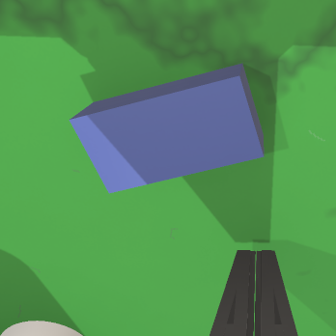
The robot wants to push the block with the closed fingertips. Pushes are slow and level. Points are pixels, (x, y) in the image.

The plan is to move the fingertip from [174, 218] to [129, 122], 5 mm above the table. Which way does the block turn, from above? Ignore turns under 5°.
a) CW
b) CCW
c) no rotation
a
